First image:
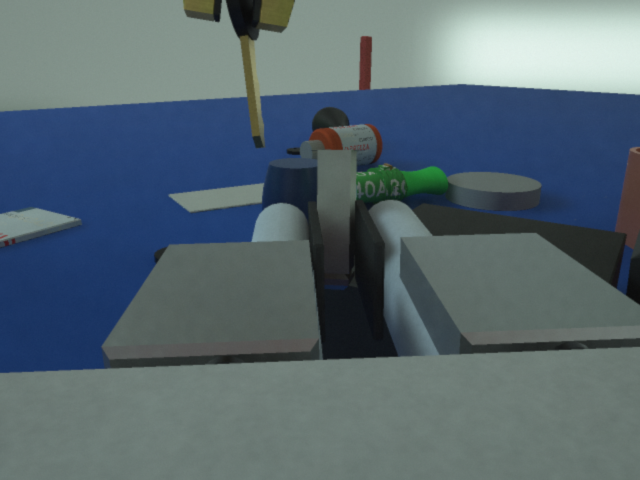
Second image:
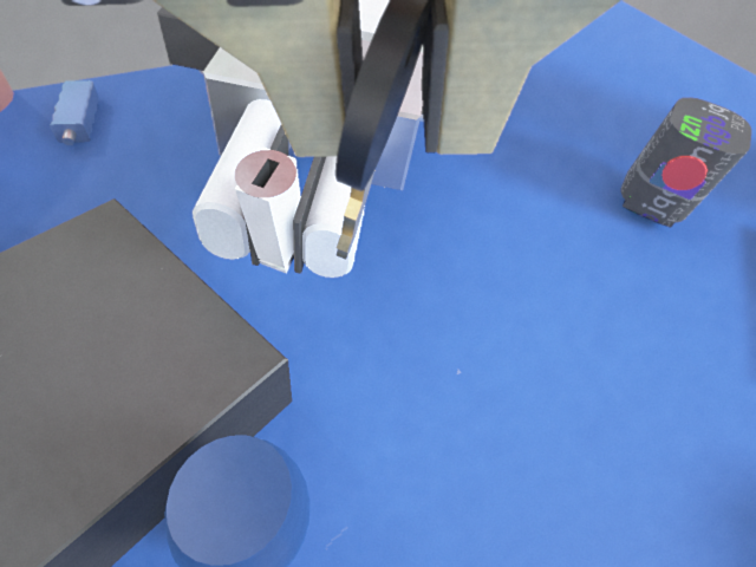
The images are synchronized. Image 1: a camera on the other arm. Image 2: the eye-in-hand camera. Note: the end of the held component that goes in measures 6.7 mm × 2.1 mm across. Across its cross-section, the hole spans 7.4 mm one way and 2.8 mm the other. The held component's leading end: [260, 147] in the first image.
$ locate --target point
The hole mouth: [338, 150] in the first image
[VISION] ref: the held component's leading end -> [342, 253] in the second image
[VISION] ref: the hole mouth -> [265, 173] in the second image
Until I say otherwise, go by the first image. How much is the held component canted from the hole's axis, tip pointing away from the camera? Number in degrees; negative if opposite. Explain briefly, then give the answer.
Tip at [260, 147]
30 mm back along its center line: [246, 30]
If it were straight, that would be at [260, 29]
The difference has a component of 0.2 px away from the camera
At about 0.95 px/mm, that's 0.2 / 0.95 = 0.2 mm
Its tail end leans asin(0.2 / 30) = 0° that way
So: 0
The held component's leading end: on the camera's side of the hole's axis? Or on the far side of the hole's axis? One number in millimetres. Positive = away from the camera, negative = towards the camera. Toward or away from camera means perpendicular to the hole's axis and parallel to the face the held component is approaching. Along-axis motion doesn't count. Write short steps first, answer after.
The first image: tip at [260, 147], hole at [338, 150]
The second image: tip at [342, 253], hole at [265, 173]
Let g be the gap along the axis, d the offset away from the first image's camera, and s the offset to the right in the first image
s ≈ -19.3 mm
In the first image it looks 0.5 mm out along the axis: 1.0 g - 0.02 d = 0.5
In the second image it looks -16.8 mm out along the axis: 0.65 g - 0.69 d + 0.32 s = -16.8
Solving: g = 0.8 mm, d = 16.2 mm
So: 16.2
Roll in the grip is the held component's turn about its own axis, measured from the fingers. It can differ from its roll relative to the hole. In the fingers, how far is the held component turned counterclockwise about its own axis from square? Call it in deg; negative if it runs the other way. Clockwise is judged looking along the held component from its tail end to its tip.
-19
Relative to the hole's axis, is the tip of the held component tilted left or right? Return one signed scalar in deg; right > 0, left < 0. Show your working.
Tip at [260, 147]
30 mm back along its center line: [246, 30]
If it were straight, that would be at [260, 29]
The difference has a component of 14.2 px left
At about 3.92 px/mm, that's 14.2 / 3.92 = 3.6 mm
Its tail end leans asin(3.6 / 30) = 7° that way, so its tip points right
So: 7
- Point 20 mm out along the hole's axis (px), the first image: [339, 63]
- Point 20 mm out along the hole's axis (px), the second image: [247, 93]
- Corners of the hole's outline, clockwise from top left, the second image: [267, 158], [280, 162], [263, 188], [251, 184]
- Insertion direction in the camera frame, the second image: [-0.08, 0.44, 0.90]
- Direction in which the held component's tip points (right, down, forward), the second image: [-0.20, 0.41, 0.89]
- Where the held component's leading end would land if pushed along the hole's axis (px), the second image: [342, 255]
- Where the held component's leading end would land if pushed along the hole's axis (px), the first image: [260, 151]
